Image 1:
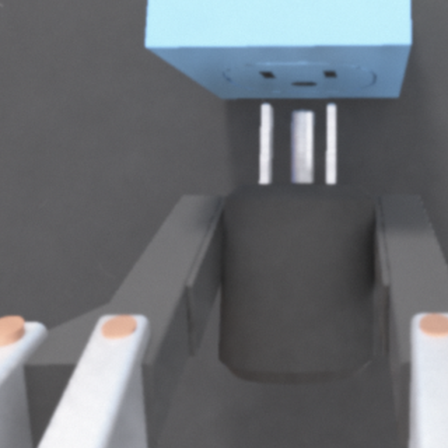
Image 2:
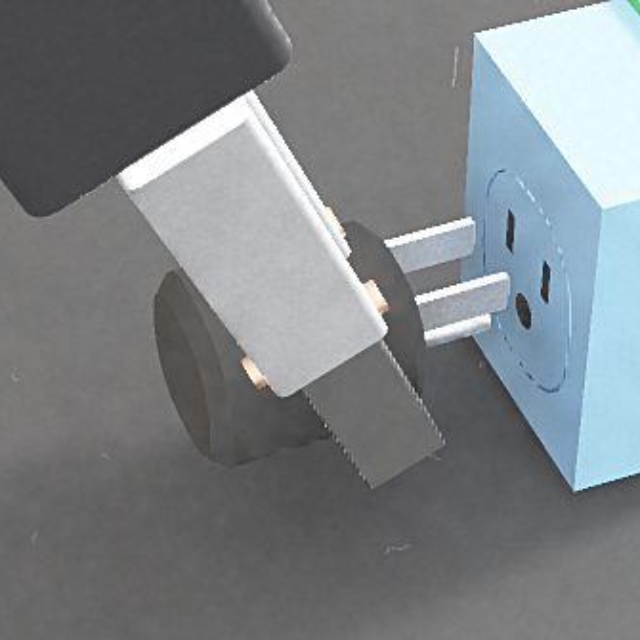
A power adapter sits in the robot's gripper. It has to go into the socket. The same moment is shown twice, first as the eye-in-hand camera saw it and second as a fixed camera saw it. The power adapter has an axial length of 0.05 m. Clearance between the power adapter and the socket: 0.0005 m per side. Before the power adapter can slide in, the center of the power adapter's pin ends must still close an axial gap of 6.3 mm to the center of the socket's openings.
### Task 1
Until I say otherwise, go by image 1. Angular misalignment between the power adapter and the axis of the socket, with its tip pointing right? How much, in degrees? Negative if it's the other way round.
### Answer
0

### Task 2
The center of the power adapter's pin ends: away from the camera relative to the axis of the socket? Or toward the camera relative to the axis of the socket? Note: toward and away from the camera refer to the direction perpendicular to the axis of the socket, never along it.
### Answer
Toward

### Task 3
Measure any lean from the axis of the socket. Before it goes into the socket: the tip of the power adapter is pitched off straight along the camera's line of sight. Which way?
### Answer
Toward the lens

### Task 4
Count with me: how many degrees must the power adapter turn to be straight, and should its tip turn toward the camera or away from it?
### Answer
2 degrees, away from the camera.
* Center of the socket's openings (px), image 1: x=301, y=79
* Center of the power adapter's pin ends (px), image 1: x=301, y=108
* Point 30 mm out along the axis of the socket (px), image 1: x=299, y=226
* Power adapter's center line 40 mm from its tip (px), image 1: x=298, y=312
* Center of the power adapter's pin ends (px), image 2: x=489, y=286
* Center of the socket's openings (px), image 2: x=525, y=282
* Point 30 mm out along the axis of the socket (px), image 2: x=344, y=330
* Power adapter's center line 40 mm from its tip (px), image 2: x=243, y=356
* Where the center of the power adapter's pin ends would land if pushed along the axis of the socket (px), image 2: x=526, y=276
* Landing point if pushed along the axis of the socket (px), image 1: x=301, y=78

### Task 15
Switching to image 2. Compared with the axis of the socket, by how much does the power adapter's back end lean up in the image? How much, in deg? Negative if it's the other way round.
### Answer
-1
